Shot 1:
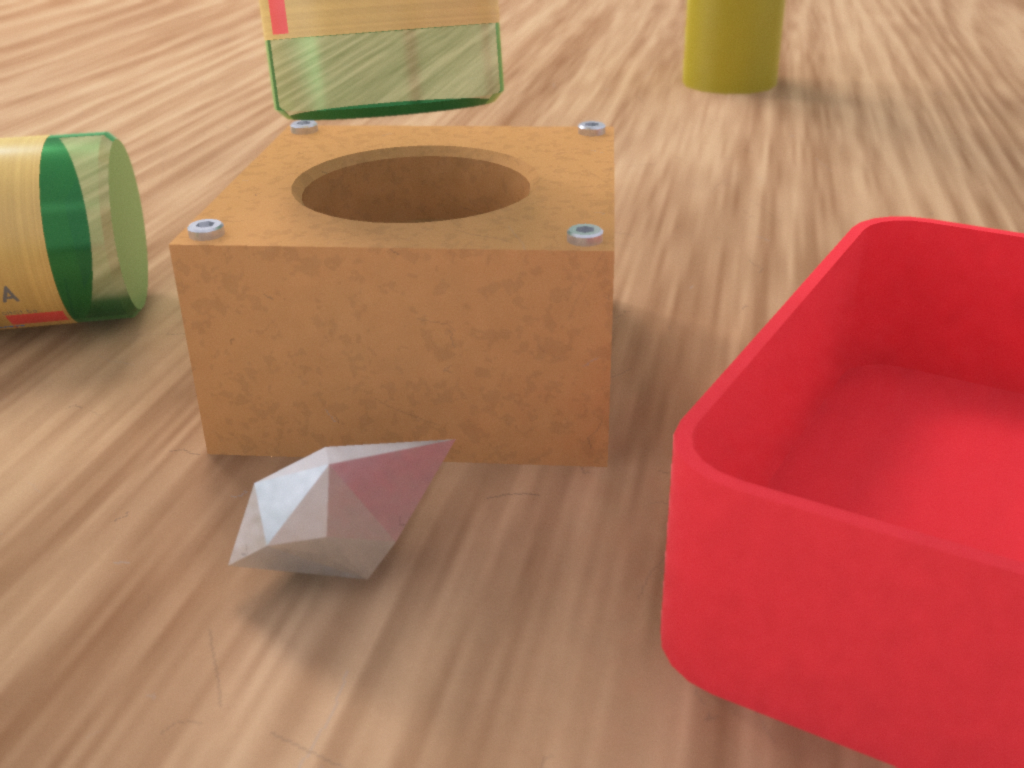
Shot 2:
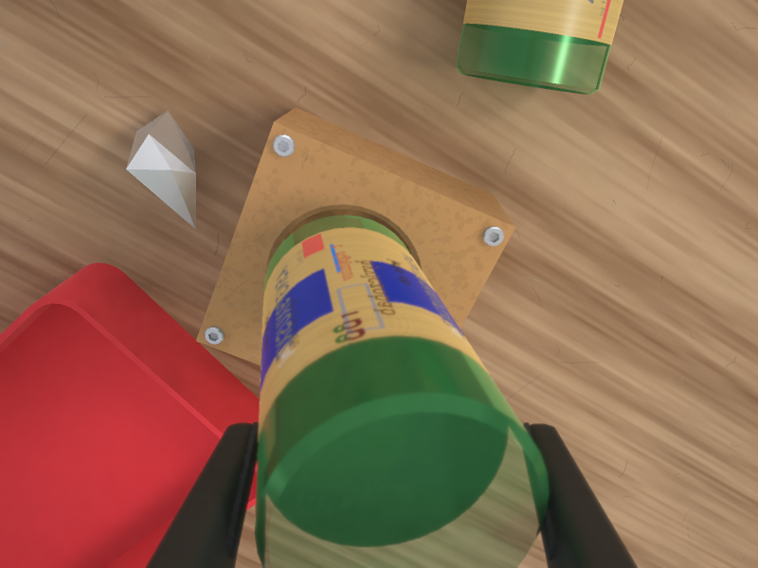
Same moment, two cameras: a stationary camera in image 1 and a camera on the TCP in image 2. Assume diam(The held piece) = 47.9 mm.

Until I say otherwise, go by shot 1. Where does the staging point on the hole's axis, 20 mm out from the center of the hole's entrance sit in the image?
(410, 87)
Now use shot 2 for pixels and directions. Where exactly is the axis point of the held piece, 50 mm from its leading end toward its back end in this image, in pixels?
(363, 365)
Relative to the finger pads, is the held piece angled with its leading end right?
No
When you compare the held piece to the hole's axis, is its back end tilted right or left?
Right
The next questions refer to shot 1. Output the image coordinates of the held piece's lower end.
(391, 108)
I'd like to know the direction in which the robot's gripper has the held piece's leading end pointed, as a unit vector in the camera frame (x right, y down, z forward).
[0.07, 0.94, 0.33]
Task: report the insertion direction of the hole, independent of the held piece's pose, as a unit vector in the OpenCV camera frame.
[0.02, 0.87, 0.48]
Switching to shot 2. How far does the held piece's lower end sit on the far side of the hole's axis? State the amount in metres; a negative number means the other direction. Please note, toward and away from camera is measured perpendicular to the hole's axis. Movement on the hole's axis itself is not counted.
-0.004
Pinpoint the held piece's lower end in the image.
(341, 287)
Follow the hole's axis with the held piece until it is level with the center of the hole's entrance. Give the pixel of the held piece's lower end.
(345, 269)
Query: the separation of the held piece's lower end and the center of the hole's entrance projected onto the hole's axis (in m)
0.016 m
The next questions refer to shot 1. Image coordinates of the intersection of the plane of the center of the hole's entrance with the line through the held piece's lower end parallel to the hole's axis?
(396, 182)
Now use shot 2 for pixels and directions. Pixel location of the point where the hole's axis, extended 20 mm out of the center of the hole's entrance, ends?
(339, 304)
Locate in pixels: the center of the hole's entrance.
(344, 281)
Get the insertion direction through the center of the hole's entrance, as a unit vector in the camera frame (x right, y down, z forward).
[0.02, -0.37, 0.93]
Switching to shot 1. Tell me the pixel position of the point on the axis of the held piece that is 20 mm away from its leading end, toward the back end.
(380, 7)
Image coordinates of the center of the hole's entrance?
(416, 180)
